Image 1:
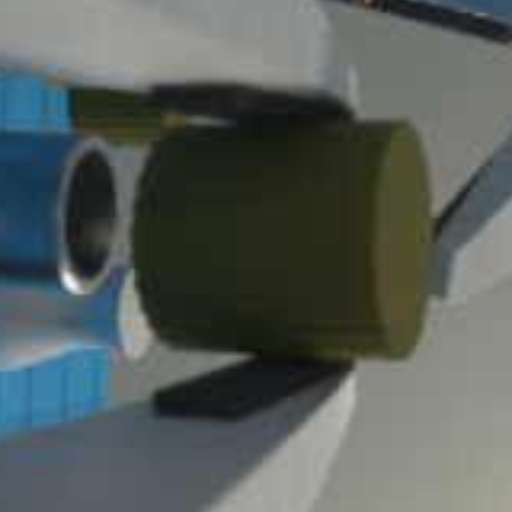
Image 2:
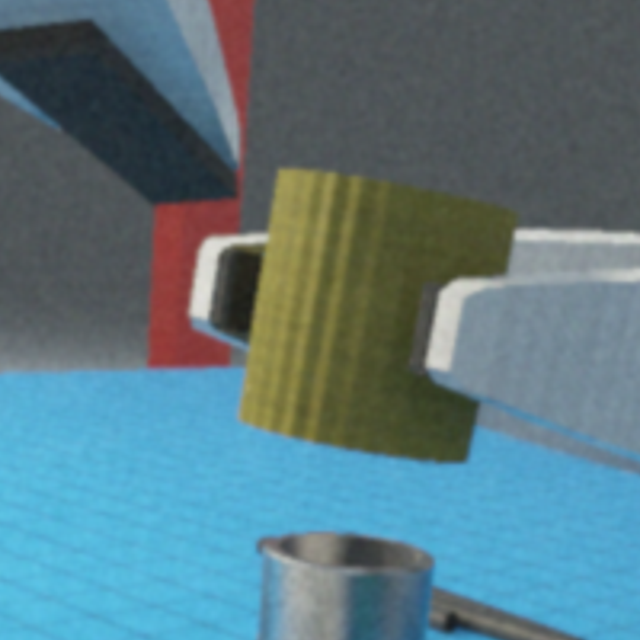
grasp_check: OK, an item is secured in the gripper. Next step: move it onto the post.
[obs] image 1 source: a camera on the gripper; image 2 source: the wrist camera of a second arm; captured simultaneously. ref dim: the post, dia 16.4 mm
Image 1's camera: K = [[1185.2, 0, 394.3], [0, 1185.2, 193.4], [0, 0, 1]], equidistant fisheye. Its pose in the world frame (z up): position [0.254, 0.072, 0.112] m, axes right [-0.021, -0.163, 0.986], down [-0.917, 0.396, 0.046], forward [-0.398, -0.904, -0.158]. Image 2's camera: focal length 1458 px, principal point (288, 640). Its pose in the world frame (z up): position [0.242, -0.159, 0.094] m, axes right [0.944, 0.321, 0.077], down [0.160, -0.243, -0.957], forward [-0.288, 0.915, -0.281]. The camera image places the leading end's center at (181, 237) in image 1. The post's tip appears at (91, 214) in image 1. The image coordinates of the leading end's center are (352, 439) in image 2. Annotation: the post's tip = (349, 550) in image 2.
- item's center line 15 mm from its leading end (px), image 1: (327, 239)
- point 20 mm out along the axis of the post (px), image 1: (282, 224)
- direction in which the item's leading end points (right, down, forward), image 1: [-0.97, 0.00, 0.25]
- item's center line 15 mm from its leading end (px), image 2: (383, 277)
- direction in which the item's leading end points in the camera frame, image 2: [-0.18, 0.96, 0.24]
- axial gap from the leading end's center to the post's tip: 10.2 mm
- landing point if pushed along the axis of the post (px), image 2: (343, 545)
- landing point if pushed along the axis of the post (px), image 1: (86, 232)
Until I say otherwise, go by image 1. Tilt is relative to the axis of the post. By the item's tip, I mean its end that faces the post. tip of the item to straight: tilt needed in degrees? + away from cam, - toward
-6°
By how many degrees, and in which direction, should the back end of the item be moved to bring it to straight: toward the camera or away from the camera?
6°, away from the camera
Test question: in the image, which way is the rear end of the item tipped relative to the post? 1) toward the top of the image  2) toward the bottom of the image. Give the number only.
1
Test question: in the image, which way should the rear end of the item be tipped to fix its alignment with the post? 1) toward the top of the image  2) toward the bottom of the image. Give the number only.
2
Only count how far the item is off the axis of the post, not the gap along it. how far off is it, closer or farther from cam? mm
closer, 1.1 mm
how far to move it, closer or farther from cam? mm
farther, 1.1 mm
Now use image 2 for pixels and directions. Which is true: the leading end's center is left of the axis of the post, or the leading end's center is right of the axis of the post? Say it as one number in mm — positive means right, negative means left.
-0.6
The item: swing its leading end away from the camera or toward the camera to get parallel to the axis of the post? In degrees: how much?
3° away
